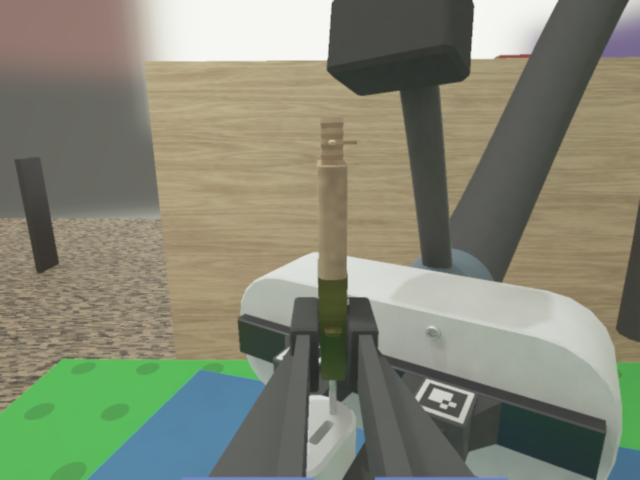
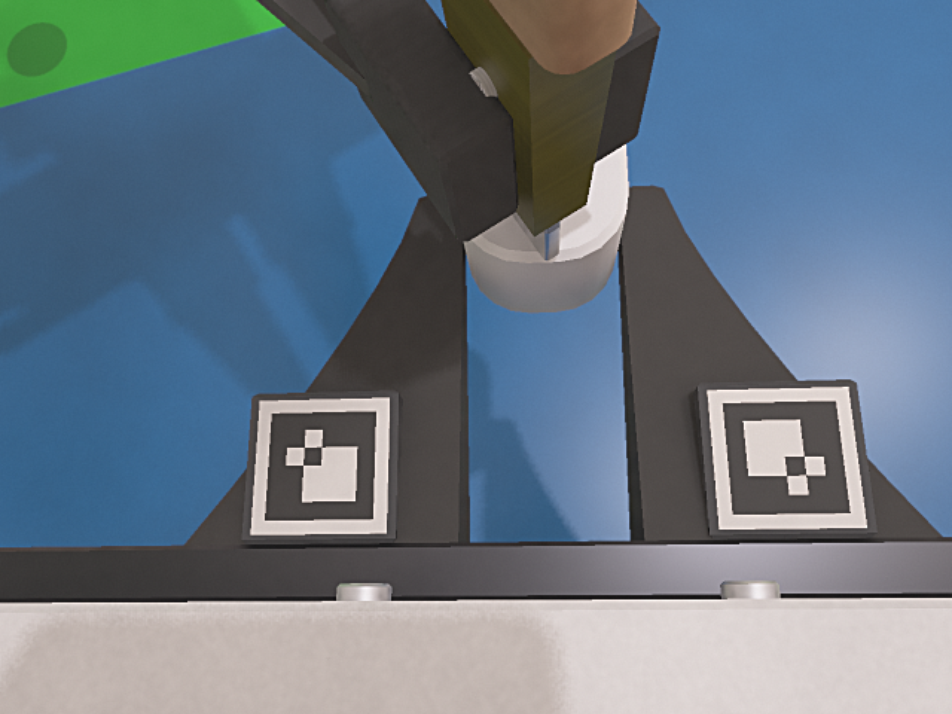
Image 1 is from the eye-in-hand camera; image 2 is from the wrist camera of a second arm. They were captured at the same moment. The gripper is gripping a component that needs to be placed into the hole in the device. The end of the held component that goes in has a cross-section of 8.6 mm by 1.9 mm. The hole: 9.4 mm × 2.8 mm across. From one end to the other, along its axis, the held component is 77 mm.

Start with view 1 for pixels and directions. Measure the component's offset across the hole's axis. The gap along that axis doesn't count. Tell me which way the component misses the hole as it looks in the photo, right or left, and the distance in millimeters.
Right, 3 millimeters

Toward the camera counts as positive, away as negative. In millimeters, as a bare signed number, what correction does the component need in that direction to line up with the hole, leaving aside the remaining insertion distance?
11

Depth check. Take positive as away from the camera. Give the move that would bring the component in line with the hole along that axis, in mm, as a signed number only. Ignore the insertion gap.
-11

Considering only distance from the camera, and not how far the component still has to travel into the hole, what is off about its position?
It is too far from the camera

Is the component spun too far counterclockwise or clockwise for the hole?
Counterclockwise
